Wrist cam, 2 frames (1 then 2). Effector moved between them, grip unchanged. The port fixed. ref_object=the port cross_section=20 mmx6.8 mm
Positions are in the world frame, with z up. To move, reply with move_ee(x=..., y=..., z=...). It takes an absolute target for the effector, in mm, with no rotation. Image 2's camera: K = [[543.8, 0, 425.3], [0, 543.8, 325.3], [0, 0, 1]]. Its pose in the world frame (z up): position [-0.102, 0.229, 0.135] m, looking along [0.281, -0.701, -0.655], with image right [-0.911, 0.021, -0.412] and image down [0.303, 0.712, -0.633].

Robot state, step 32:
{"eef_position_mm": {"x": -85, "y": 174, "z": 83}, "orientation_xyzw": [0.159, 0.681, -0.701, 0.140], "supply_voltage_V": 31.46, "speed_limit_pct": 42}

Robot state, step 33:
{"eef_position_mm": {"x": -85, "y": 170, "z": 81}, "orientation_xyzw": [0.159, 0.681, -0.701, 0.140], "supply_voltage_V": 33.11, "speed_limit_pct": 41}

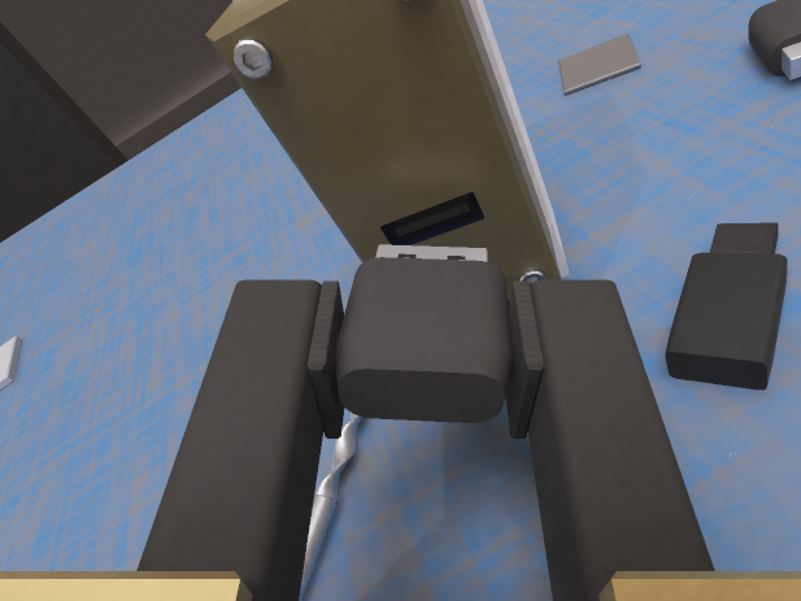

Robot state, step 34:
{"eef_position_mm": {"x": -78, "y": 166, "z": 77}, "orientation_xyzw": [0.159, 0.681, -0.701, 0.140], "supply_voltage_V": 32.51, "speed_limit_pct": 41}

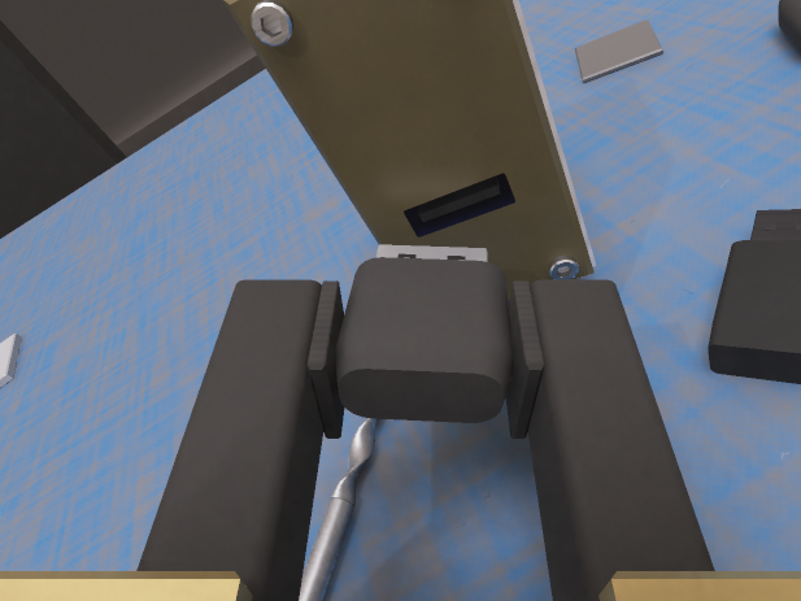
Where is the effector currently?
{"x": -78, "y": 166, "z": 77}
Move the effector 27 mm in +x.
move_ee(x=-51, y=166, z=77)
